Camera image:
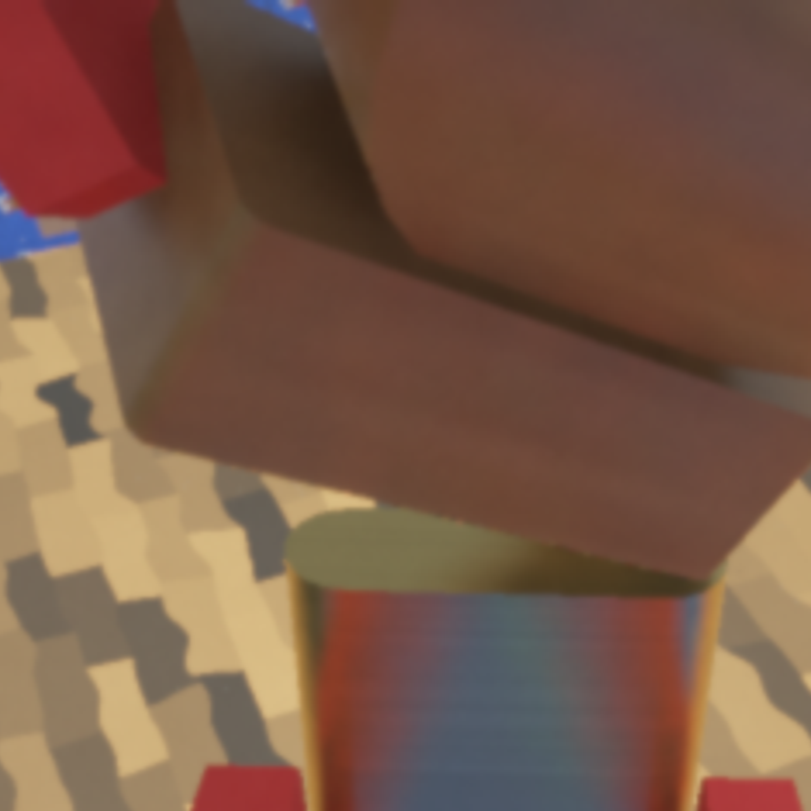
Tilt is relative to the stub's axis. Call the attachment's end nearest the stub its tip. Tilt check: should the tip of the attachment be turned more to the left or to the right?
right

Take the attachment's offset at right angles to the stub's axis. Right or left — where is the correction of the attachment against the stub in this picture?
Right

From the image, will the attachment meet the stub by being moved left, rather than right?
No

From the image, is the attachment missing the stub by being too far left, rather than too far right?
Yes

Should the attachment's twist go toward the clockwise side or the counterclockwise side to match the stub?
clockwise

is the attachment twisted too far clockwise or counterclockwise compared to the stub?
counterclockwise

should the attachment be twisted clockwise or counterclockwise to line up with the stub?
clockwise

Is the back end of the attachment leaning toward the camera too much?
Yes

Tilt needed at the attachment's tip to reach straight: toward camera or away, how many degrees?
Toward, 3°

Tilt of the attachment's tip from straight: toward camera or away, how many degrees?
Away, 3°
